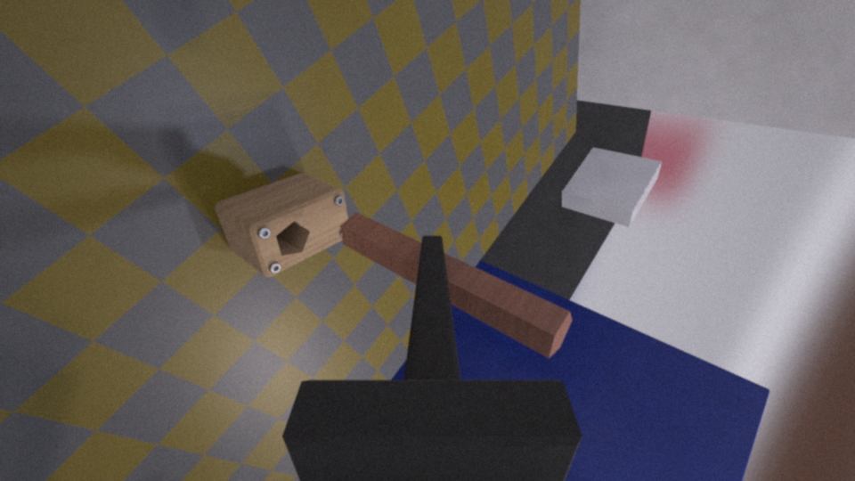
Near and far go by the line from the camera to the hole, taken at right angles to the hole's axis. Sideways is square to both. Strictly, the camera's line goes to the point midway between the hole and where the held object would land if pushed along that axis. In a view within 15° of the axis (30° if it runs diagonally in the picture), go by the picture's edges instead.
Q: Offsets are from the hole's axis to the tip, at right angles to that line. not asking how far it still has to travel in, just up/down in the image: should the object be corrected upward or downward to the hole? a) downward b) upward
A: a
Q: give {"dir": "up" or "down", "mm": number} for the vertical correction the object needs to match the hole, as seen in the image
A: {"dir": "down", "mm": 19}
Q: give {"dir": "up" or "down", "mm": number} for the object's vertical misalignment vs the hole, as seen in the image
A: {"dir": "up", "mm": 19}
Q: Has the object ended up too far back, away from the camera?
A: Yes
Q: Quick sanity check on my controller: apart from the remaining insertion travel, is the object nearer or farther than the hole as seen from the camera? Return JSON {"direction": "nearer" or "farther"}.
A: {"direction": "farther"}
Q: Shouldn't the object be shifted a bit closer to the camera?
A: Yes
